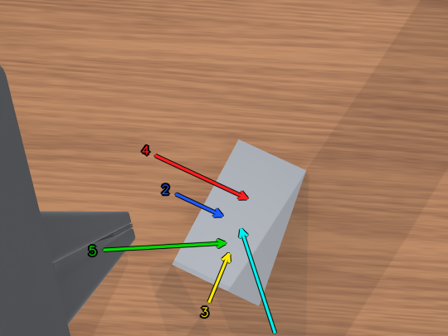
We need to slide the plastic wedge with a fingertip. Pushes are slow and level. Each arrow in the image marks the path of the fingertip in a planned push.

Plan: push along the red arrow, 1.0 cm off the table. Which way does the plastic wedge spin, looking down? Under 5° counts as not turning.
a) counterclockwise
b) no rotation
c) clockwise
c
